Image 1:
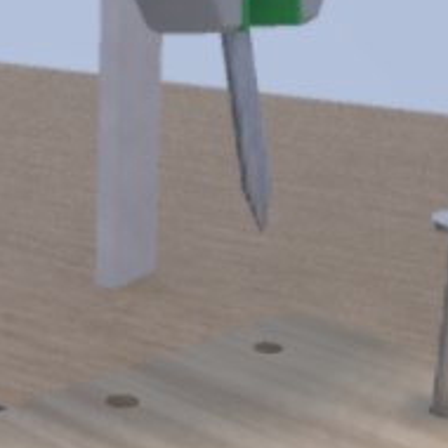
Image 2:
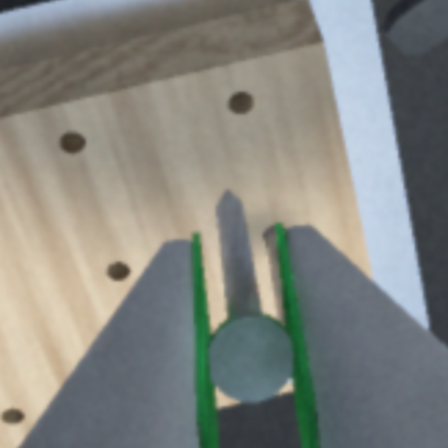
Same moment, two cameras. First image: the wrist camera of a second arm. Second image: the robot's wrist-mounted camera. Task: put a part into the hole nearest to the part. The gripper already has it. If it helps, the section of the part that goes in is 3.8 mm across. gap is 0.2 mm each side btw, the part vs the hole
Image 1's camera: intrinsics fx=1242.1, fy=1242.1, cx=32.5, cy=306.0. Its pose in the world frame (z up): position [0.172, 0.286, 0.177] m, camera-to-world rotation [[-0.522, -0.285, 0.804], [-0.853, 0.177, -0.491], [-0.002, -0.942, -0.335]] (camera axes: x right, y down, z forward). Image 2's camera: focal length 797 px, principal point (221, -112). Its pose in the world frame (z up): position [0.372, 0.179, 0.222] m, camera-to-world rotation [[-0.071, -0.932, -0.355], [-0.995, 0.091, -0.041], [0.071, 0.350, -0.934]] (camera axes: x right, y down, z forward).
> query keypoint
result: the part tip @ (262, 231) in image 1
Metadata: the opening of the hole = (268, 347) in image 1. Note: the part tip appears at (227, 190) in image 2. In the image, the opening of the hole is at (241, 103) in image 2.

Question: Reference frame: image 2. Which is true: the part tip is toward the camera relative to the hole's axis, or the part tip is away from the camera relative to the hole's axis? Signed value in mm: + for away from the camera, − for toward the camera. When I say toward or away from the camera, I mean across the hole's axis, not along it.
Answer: 1.4

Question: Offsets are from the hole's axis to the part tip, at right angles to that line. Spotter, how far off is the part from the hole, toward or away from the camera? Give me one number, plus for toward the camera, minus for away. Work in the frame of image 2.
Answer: -1.4 mm

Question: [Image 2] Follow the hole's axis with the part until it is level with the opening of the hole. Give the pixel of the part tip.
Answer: (218, 113)

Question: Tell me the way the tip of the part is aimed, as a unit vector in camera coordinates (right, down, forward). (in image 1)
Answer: [0.15, 0.99, 0.08]

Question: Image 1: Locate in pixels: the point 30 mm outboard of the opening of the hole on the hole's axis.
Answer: (281, 136)

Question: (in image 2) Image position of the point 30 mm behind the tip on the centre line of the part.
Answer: (244, 315)

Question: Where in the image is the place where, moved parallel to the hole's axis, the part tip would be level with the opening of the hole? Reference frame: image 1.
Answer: (255, 356)

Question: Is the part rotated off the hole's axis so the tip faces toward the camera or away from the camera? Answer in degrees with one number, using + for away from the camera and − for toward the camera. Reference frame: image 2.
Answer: 17

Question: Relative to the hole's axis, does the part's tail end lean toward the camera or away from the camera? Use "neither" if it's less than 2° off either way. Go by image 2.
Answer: Toward

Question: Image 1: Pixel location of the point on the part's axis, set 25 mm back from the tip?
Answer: (236, 43)

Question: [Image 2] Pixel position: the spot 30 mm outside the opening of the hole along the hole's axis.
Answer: (263, 244)

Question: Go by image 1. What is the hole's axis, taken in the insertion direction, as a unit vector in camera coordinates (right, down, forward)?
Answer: [0.00, 0.94, 0.33]

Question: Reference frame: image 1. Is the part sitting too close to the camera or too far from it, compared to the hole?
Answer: Too close

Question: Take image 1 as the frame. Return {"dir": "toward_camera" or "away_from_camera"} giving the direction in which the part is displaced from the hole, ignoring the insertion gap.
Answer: {"dir": "toward_camera"}
